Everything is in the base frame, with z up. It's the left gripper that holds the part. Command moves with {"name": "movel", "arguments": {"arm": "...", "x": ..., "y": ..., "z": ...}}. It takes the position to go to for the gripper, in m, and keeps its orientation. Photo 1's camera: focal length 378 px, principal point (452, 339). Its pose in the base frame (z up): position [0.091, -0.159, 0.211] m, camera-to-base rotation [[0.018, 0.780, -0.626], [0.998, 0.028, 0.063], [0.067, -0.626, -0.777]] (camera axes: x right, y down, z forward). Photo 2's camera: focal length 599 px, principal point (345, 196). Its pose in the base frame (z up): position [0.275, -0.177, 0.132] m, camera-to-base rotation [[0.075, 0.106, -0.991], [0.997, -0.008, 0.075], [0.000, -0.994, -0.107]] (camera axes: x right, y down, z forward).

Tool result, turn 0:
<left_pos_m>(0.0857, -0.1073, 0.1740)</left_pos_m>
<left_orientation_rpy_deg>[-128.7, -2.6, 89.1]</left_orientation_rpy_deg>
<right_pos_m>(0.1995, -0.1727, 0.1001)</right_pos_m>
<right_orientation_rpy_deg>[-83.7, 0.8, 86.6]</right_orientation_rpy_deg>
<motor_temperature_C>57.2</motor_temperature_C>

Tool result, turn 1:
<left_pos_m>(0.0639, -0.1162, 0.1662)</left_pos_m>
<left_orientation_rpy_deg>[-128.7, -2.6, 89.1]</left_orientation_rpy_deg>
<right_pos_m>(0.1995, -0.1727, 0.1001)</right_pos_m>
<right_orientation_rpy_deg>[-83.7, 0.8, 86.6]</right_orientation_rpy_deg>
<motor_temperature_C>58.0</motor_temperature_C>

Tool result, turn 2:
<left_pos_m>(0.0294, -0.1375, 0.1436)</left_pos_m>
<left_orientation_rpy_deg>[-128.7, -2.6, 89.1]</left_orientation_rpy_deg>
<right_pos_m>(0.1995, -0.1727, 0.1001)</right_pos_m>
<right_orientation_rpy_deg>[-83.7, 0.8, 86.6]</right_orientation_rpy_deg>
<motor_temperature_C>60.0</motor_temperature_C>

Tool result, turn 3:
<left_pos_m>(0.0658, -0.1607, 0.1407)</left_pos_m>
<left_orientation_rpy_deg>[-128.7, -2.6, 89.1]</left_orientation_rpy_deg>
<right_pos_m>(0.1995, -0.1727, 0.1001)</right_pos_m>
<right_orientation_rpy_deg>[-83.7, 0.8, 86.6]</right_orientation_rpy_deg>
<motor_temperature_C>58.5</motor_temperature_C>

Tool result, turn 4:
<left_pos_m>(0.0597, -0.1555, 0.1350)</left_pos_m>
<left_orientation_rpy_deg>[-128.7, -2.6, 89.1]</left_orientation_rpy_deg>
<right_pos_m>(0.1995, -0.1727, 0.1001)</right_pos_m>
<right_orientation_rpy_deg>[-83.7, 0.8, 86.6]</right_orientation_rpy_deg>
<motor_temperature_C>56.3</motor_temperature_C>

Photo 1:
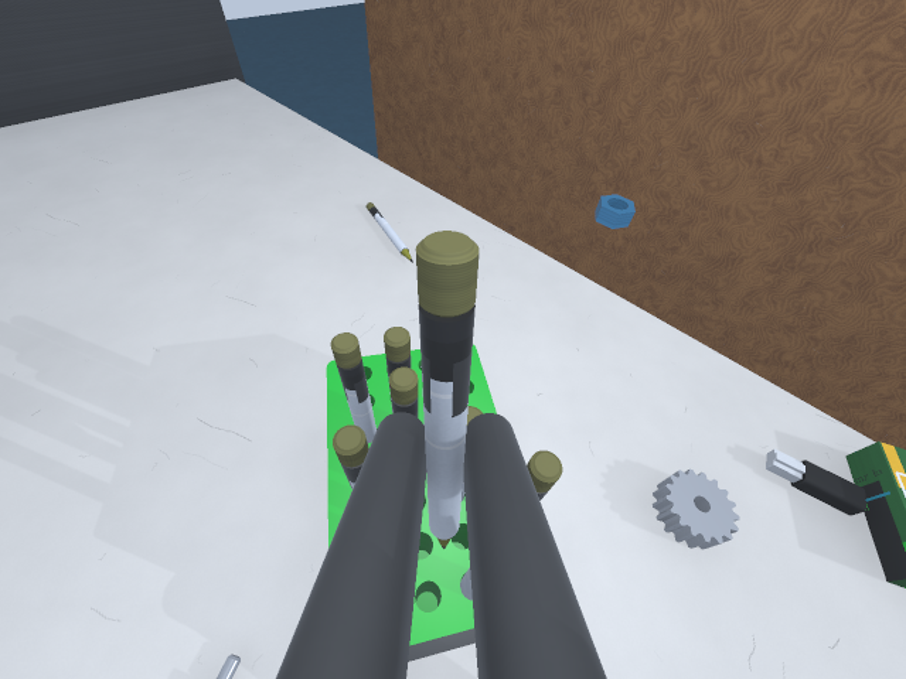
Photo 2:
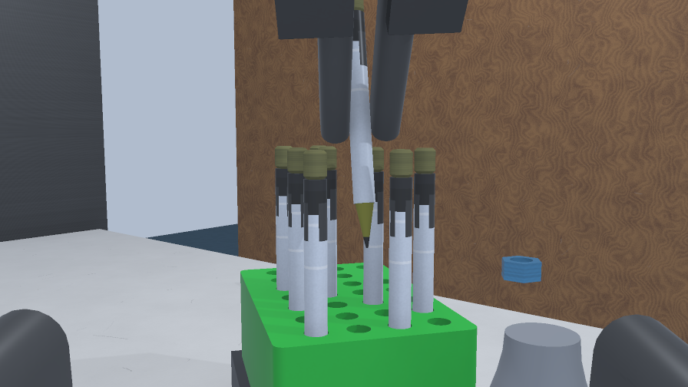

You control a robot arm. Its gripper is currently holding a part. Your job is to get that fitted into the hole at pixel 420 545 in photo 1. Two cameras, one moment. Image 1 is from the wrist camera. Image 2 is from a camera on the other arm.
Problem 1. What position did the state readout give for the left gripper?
(0.0597, -0.1555, 0.1350)
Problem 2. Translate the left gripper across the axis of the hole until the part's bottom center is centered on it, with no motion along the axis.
{"name": "movel", "arguments": {"arm": "left", "x": 0.0544, "y": -0.1621, "z": 0.1350}}
